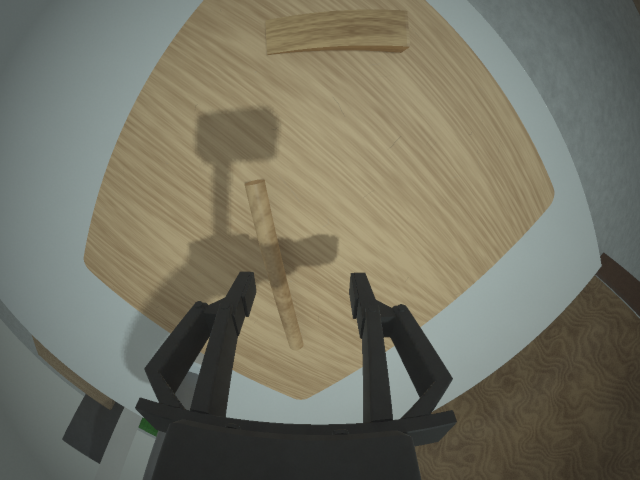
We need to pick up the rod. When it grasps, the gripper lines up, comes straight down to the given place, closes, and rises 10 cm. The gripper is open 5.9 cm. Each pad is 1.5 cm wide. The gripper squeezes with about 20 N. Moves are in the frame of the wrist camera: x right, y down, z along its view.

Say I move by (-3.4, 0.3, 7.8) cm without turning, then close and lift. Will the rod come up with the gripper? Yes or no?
Yes

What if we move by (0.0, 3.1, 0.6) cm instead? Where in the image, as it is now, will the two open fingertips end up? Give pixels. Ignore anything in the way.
(259, 325) and (347, 327)

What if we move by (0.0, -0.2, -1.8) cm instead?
(247, 283) and (353, 284)

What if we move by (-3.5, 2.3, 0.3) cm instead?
(208, 311) and (293, 316)

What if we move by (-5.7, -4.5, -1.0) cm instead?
(169, 211) and (254, 209)

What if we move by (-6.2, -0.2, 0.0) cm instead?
(171, 275) and (251, 278)

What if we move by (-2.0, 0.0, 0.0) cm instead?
(226, 280) and (318, 282)

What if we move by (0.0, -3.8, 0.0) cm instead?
(255, 221) and (349, 222)

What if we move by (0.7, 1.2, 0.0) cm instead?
(267, 300) and (360, 301)
